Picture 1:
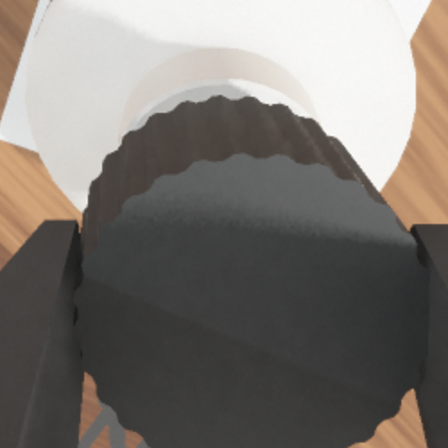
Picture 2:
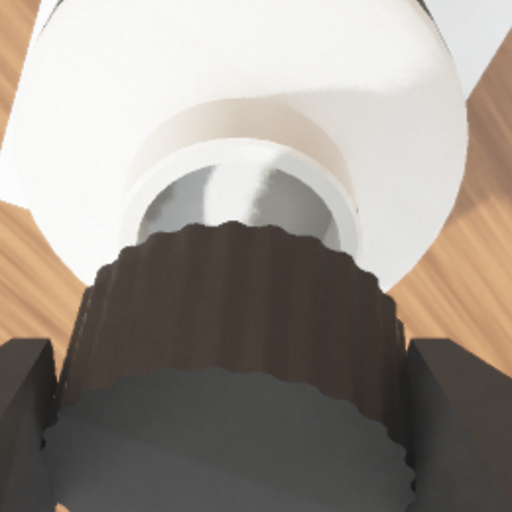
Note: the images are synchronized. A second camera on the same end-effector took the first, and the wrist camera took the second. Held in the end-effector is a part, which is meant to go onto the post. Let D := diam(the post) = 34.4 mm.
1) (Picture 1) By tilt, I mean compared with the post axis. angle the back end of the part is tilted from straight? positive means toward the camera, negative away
+8°

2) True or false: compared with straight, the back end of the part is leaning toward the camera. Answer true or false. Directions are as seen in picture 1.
true

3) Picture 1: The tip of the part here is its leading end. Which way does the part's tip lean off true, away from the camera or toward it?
Away

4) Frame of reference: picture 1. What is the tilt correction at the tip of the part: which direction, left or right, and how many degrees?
Right, 5°

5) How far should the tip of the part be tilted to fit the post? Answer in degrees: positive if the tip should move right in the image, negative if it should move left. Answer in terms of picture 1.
+5°

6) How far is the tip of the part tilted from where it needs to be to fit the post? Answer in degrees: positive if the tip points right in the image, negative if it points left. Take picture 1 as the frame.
-5°

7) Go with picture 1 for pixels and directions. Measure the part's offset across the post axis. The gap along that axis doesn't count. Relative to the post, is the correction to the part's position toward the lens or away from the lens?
Away from the lens
